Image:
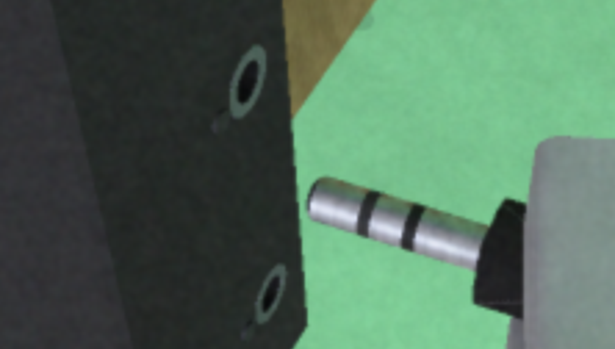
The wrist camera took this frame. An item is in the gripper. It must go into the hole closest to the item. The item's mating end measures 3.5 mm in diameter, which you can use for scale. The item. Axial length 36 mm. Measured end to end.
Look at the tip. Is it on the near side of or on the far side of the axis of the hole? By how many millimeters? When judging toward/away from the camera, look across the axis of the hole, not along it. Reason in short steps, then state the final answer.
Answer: Tip at (312, 196), hole at (247, 81)
Gap along the axis ≈ 9.9 mm
Pushed straight in, it lands at (196, 154)
Its miss has a component of 25.2 px to the near side
Scale that way ≈ 5.13 px/mm
Offset = 25.2 / 5.13 = 4.9 mm
Answer: 4.9 mm to the near side
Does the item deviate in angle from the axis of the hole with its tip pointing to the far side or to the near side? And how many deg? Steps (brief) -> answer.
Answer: If it were straight, the item would be seen about 71° from end-on
It's seen about 74° from end-on
Its back end leans 74 - 71 = 3° to the far side, so its tip points to the near side
Answer: 3 degrees to the near side
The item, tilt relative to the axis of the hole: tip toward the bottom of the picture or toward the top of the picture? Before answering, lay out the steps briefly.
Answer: Tip at (312, 196)
10 mm back along its center line: (438, 235)
If it were straight, that would be at (435, 240)
The difference has a component of 6.0 px toward the top of the picture
At about 13.77 px/mm, that's 6.0 / 13.77 = 0.4 mm
Its back end leans asin(0.4 / 10) = 2° that way, so its tip points toward the bottom of the picture
Answer: down
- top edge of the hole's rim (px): (255, 59)
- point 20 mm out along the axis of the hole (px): (481, 162)
